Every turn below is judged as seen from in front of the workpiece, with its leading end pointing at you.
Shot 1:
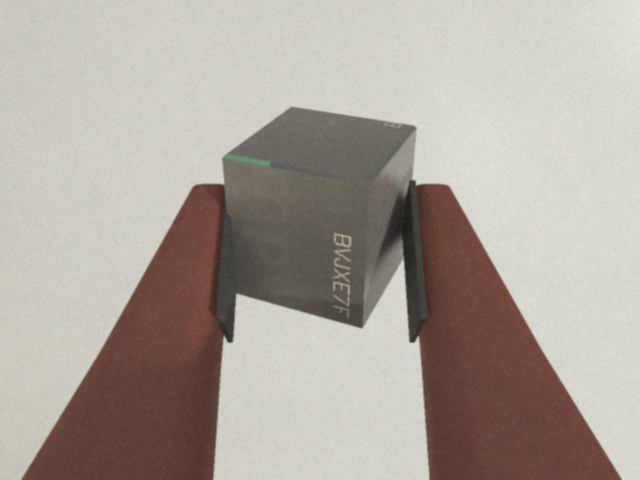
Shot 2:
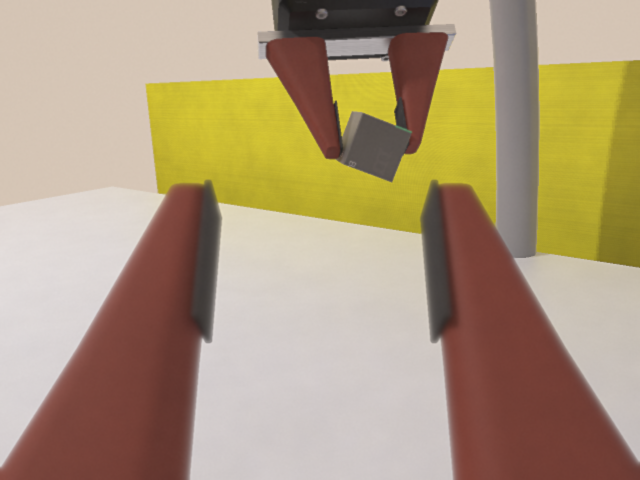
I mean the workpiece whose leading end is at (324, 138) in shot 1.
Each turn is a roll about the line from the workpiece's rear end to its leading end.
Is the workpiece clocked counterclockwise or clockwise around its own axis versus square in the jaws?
Clockwise
